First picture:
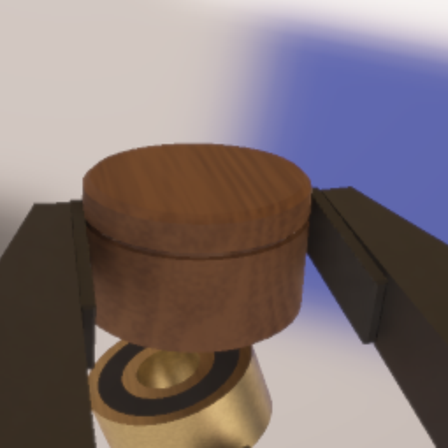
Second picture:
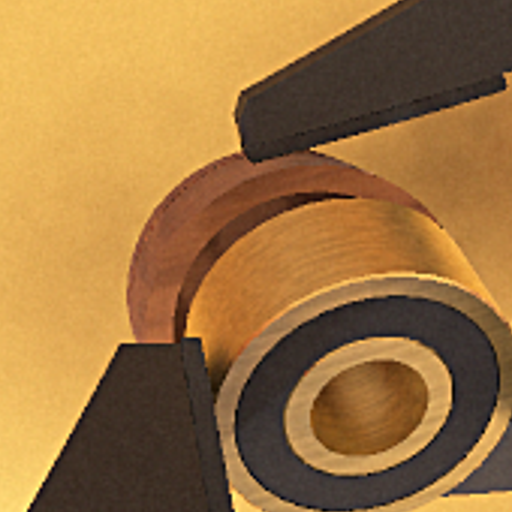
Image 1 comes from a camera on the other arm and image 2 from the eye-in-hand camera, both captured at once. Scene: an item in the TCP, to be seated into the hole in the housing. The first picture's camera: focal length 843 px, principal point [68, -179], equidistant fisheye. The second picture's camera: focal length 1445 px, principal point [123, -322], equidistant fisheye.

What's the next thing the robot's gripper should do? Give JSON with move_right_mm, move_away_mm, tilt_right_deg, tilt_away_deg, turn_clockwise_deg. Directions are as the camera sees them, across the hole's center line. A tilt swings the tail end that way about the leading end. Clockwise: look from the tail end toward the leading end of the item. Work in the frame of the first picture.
{"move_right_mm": 3.4, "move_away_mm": 0.5, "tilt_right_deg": -19, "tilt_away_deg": -8, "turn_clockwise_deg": 0}
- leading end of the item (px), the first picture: [167, 367]
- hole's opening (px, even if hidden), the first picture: [191, 297]
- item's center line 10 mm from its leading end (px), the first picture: [183, 403]
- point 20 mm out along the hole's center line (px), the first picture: [185, 387]
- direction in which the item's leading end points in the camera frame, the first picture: [-0.33, -0.94, 0.00]
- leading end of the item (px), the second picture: [332, 325]
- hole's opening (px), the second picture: [310, 325]
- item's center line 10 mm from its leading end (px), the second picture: [355, 377]
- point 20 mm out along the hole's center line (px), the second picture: [352, 365]
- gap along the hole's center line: 15 mm
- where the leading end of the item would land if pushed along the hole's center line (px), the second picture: [302, 298]
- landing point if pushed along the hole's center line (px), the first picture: [171, 298]
